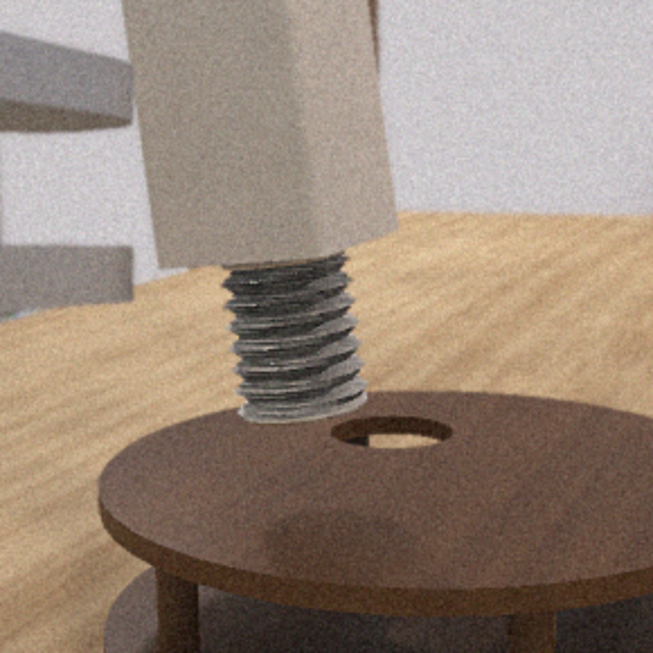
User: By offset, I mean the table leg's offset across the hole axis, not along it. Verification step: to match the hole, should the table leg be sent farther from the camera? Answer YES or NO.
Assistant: YES

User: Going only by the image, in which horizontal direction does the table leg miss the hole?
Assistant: Leftward

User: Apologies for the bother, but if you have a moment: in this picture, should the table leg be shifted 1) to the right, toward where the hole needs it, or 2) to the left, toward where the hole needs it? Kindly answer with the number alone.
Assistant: 1

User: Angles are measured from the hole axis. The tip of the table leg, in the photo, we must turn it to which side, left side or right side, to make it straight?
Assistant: left

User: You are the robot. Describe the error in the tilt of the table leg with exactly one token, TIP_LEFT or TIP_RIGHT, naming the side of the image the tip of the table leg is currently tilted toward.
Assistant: TIP_RIGHT

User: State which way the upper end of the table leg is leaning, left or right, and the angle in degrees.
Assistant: Left, 7 degrees
